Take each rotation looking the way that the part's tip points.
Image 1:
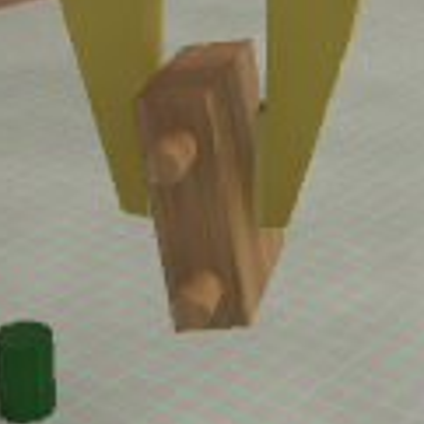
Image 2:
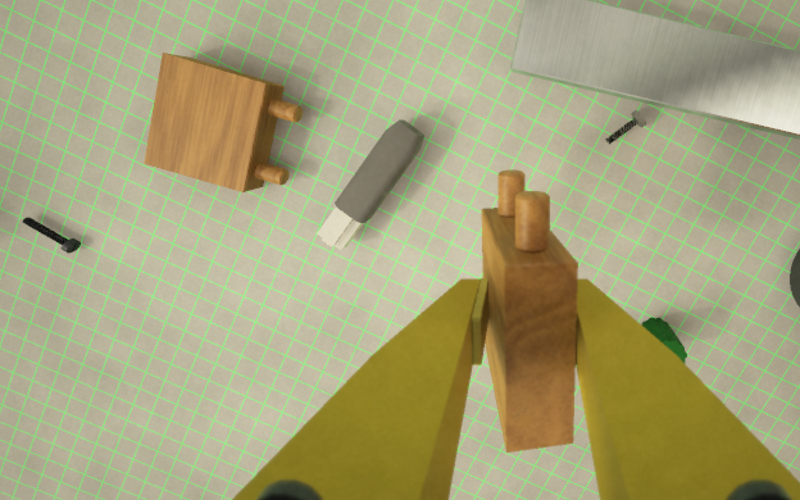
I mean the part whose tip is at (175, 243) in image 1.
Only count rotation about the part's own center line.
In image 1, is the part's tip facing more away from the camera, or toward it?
Toward

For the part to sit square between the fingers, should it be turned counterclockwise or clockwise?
Counterclockwise
